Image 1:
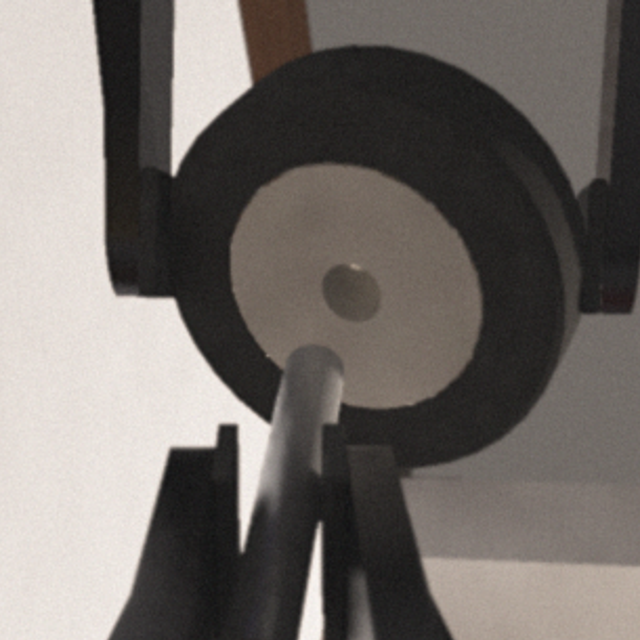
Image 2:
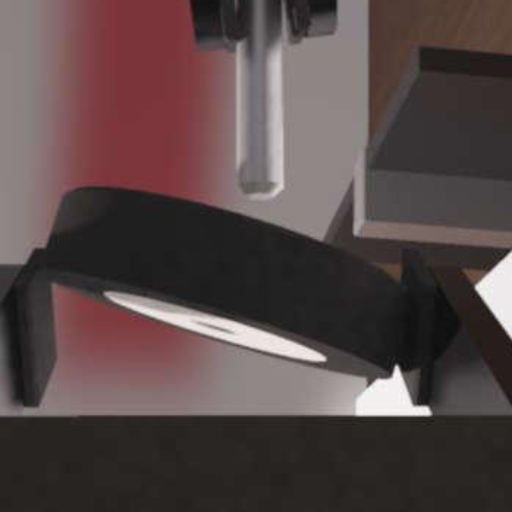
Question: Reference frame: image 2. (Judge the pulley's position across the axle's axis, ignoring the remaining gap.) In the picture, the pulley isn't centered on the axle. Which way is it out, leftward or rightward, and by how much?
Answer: Leftward, 3.0 mm
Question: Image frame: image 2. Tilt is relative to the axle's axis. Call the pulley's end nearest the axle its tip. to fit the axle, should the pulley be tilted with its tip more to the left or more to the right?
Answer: left
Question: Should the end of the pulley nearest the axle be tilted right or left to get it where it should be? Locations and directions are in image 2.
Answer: left
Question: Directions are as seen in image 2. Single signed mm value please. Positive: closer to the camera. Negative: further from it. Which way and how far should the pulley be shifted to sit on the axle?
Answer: -4.0
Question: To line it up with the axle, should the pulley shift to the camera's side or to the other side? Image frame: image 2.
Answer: the other side
